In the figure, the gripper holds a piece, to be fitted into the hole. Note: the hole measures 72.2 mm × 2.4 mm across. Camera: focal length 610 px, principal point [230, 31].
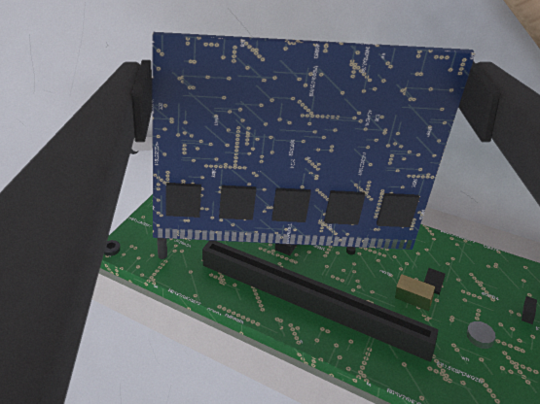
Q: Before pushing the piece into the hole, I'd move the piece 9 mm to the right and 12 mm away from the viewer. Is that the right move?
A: Not yet. Tilt the piece's rear end 4 degrees to the left and 7 degrees away from the viewer, pivoting on its leading end. Turn it 29 degrees clockwise, as seen from its rear end. Then make that move, and slide it straight in.
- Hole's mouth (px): [311, 286]
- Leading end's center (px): [283, 241]
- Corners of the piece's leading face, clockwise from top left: [158, 233], [405, 245], [407, 249], [158, 238]
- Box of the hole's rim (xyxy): [210, 244, 428, 336]
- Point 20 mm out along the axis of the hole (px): [315, 235]
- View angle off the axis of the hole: 45 degrees
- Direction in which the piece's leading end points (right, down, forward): [-0.06, 0.86, 0.51]
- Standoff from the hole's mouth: 27 mm
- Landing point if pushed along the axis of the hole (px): [279, 314]
